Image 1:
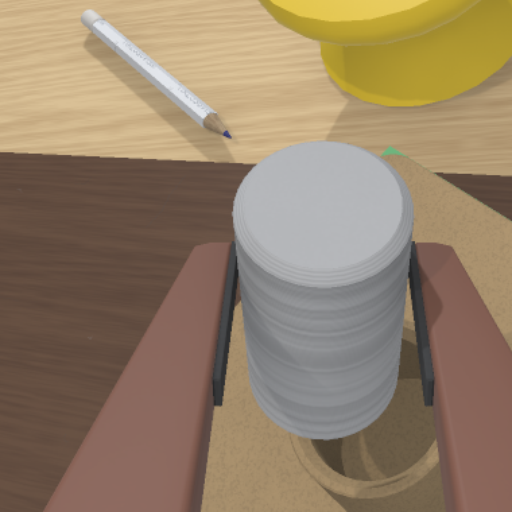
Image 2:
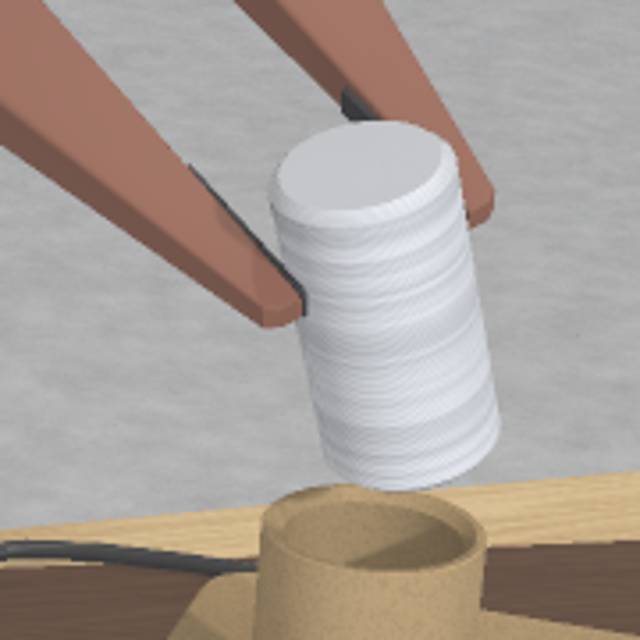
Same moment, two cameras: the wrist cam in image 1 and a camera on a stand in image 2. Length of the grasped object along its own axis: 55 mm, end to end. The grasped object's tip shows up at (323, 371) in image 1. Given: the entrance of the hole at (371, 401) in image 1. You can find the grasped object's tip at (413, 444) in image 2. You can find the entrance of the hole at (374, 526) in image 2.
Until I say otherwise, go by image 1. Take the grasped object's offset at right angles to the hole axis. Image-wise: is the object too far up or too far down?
Too far up

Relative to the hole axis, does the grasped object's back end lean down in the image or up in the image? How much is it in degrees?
up, 4°

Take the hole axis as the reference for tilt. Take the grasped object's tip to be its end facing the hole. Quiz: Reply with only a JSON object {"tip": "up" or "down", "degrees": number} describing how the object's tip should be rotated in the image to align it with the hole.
{"tip": "up", "degrees": 4}

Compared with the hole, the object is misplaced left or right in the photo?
Left

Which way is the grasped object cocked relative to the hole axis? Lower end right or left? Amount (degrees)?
left, 20°

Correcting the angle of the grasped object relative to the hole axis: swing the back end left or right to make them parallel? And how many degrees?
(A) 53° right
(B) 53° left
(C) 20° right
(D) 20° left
D
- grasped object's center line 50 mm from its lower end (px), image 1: (323, 219)
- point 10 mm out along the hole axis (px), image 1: (356, 382)
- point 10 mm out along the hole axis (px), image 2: (379, 472)
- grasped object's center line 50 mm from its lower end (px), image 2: (364, 190)
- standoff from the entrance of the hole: 14.6 mm
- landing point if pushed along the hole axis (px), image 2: (405, 524)
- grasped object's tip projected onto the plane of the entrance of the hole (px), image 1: (346, 399)

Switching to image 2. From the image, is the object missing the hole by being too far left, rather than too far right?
No

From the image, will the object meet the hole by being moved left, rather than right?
Yes
